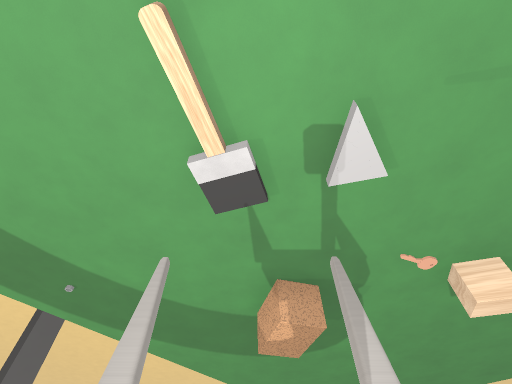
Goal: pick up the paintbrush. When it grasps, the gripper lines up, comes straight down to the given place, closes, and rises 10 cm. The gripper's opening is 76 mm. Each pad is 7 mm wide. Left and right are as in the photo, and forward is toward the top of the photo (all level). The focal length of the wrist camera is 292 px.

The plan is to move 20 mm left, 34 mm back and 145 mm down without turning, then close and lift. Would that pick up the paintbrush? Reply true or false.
false

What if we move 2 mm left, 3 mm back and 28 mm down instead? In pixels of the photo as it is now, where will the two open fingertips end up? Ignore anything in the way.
(177, 222) and (315, 222)

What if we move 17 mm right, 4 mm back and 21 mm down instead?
(211, 232) and (353, 232)

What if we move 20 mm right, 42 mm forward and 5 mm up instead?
(199, 200) and (406, 200)

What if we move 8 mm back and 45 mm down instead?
(187, 207) and (312, 207)

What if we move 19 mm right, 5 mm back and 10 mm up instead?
(208, 285) and (374, 284)

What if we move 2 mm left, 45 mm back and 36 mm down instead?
(190, 258) and (304, 258)

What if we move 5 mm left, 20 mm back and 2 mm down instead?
(166, 281) and (313, 280)
